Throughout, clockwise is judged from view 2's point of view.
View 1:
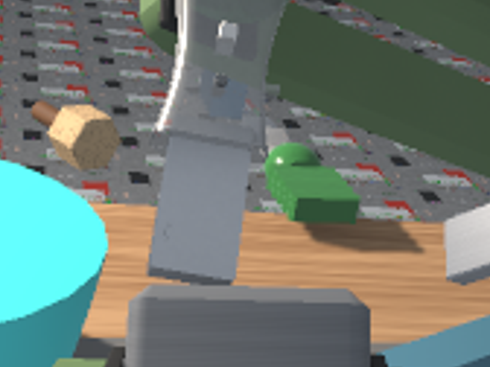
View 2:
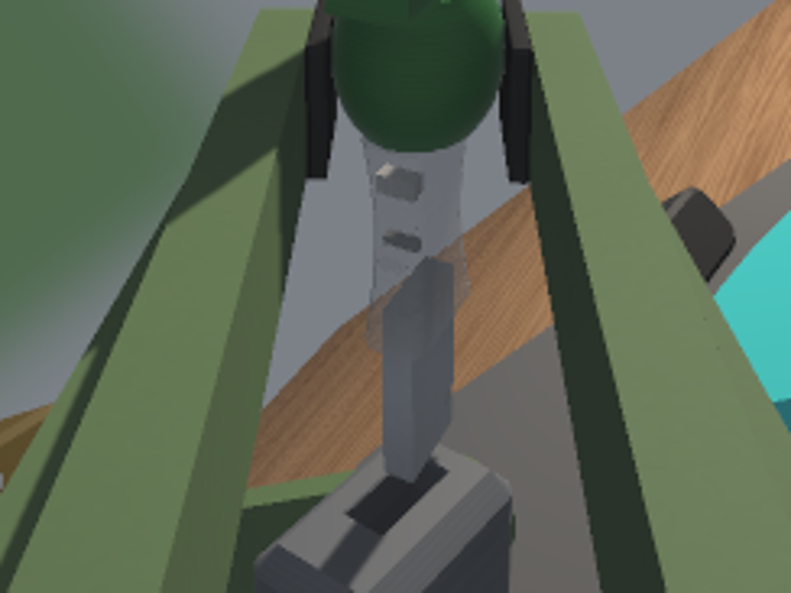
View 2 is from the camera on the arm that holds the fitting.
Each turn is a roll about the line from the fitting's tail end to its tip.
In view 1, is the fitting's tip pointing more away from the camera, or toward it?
toward
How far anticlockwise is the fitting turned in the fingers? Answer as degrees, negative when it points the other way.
-25.6
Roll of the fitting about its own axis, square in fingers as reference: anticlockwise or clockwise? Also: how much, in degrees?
25.6° clockwise
